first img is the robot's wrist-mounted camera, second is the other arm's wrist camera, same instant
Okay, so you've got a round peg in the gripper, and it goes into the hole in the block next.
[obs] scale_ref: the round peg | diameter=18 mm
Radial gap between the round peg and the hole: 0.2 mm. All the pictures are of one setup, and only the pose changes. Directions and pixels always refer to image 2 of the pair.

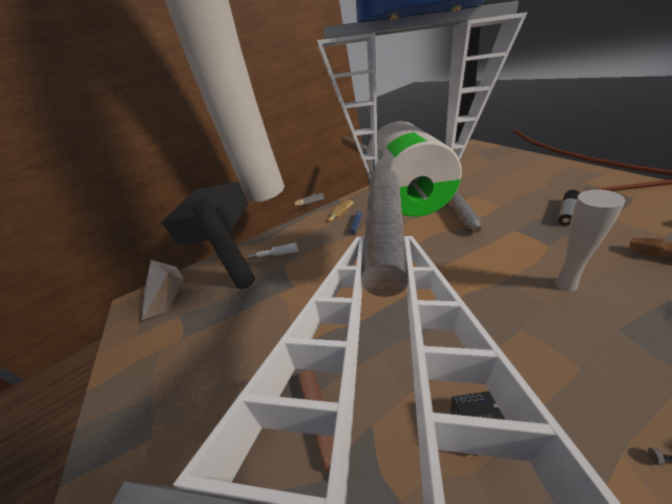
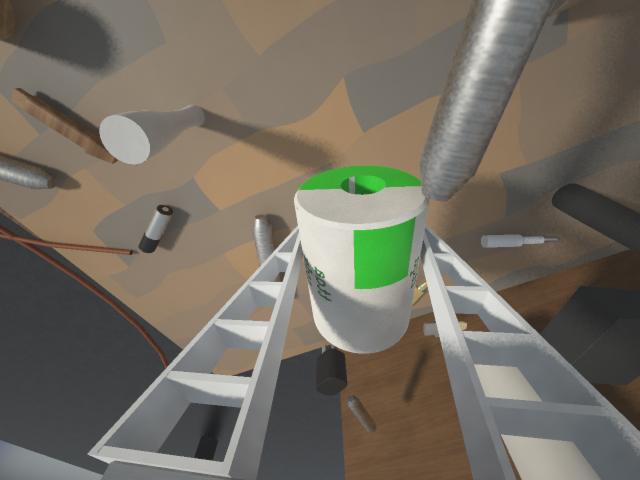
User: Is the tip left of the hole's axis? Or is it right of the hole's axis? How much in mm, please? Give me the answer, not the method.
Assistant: right, 27.1 mm
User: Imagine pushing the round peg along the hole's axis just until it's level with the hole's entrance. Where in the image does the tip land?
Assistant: (434, 198)

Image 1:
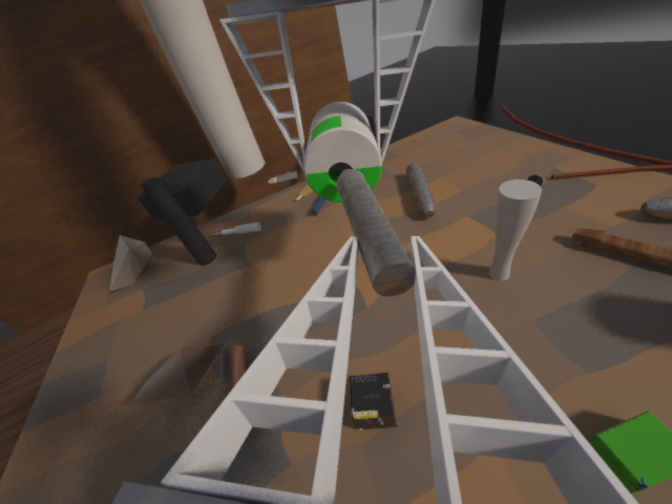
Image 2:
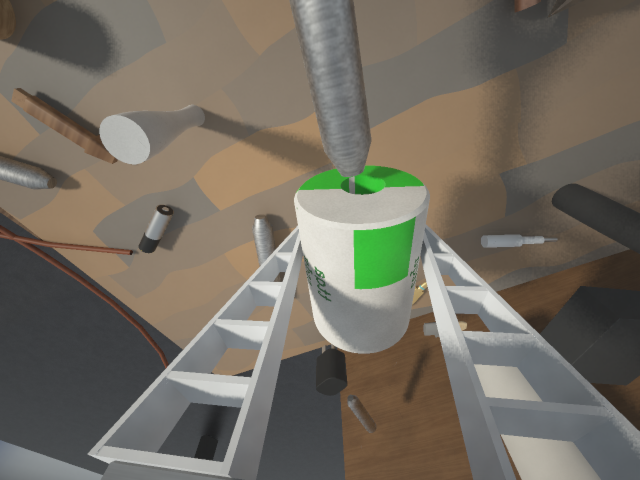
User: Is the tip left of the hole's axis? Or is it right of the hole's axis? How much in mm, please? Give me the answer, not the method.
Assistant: left, 4.2 mm
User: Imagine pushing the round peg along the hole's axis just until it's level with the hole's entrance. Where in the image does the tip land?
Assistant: (352, 186)

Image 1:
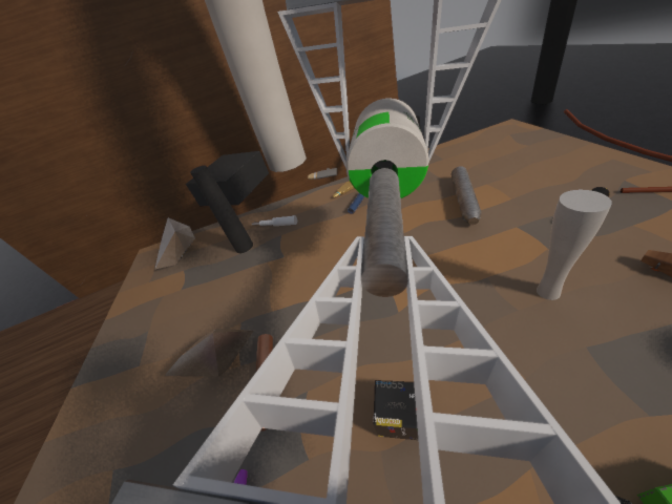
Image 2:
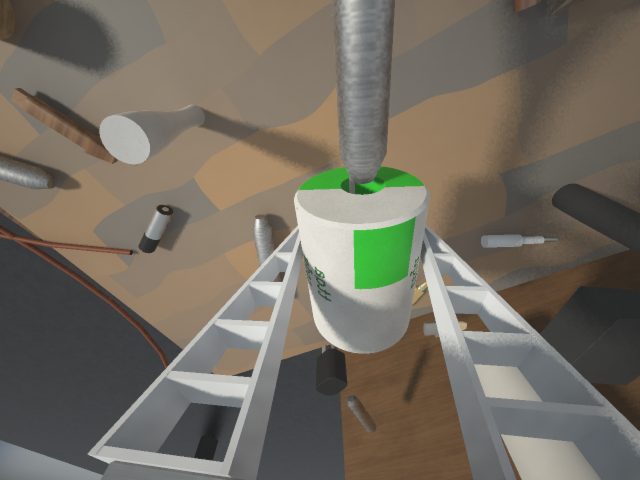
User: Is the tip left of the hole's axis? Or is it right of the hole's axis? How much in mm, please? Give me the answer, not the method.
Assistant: 0.0 mm
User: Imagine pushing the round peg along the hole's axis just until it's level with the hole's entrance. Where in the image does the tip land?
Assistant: (362, 184)

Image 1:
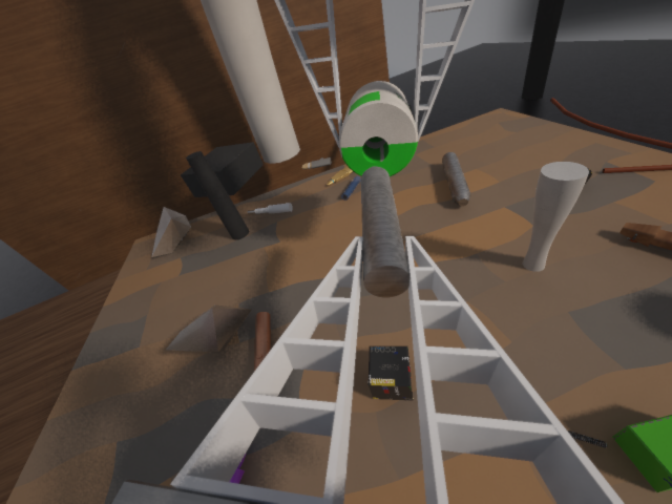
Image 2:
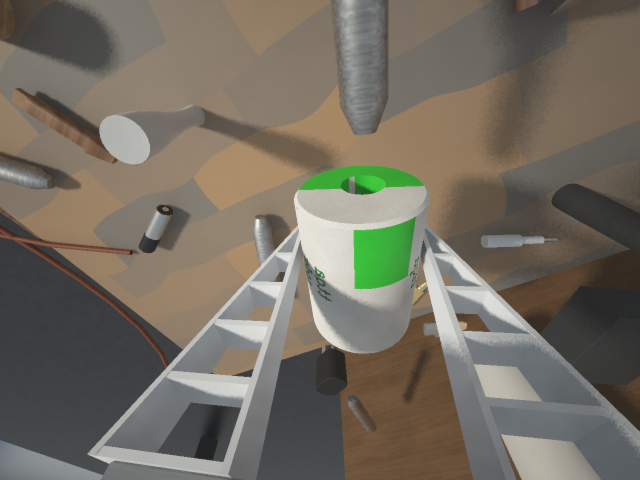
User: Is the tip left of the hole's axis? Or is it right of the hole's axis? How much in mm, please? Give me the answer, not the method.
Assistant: right, 0.8 mm
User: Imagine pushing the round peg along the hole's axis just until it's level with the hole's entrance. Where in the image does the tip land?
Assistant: (364, 176)
